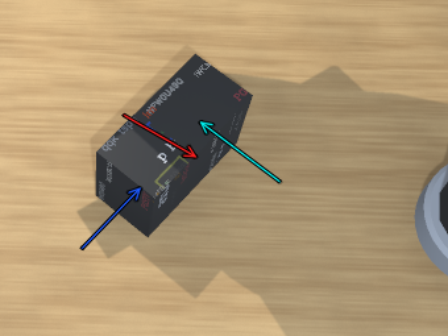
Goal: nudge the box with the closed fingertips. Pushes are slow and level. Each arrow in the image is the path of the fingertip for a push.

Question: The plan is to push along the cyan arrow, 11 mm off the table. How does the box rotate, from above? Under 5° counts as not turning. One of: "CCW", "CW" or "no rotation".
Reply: CCW
